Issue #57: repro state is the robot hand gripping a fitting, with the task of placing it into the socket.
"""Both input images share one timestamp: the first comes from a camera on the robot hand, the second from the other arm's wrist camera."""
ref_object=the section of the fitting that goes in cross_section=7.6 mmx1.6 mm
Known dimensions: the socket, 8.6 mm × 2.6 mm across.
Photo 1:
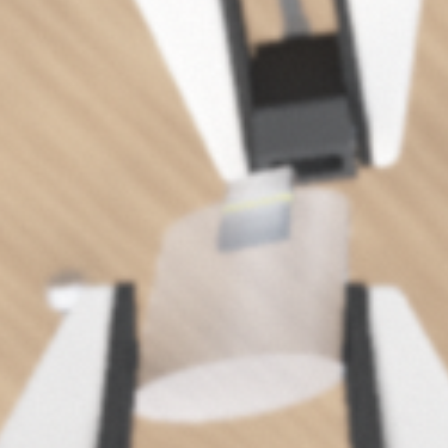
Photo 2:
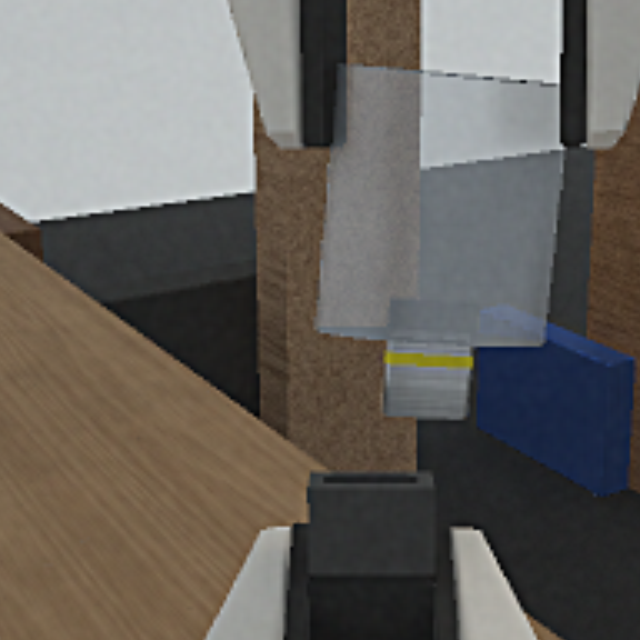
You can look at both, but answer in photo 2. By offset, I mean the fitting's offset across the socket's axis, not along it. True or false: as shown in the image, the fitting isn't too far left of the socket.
True

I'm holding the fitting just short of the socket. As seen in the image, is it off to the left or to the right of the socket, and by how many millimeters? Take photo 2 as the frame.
To the right, 5 mm

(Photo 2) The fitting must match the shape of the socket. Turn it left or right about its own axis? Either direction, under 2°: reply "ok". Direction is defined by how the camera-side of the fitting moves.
Left

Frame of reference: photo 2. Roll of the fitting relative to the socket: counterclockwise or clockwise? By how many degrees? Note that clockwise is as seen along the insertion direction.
10° counterclockwise

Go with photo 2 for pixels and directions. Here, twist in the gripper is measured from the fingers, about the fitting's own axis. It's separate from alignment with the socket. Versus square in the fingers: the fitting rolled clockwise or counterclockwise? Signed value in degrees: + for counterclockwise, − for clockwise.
+20

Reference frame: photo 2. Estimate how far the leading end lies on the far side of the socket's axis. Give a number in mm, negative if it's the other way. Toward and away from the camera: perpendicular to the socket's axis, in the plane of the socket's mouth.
-5

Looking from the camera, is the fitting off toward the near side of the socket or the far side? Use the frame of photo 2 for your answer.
Near side
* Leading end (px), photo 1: [260, 178]
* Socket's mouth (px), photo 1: [306, 167]
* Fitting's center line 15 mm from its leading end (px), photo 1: [248, 277]
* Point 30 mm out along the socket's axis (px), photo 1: [321, 372]
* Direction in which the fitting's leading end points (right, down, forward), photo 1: [0.10, -0.49, 0.87]
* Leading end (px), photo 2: [423, 415]
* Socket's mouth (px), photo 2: [370, 479]
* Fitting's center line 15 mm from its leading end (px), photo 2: [440, 241]
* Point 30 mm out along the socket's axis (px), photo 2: [370, 143]
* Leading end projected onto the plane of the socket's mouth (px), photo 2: [423, 496]
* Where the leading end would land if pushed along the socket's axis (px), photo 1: [259, 138]

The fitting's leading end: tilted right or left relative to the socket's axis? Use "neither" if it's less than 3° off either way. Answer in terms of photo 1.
Right

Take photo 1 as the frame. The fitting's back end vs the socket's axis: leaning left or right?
Left
